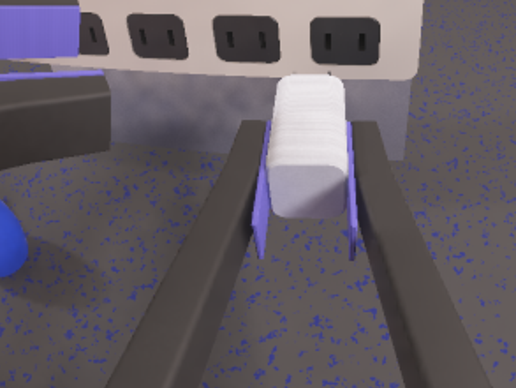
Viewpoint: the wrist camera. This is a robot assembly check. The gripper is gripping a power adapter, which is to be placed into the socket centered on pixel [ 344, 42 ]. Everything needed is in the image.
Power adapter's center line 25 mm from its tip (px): (310, 121)
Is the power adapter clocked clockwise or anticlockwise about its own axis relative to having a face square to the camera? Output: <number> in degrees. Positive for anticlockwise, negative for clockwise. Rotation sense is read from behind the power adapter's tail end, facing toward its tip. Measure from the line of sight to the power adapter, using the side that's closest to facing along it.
3
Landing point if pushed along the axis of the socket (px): (314, 66)
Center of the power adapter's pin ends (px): (312, 77)
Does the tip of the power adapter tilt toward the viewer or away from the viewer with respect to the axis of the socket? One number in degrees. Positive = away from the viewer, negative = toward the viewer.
-1
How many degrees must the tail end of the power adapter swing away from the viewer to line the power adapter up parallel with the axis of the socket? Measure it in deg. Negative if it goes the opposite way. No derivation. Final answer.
-1
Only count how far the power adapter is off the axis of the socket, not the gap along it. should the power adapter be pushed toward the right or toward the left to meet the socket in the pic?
toward the right
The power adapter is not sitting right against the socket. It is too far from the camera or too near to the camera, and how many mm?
Too far from the camera, by 12.3 mm.
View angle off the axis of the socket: 29°
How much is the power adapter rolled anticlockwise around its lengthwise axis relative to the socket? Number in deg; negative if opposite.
-1
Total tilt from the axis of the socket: 4°
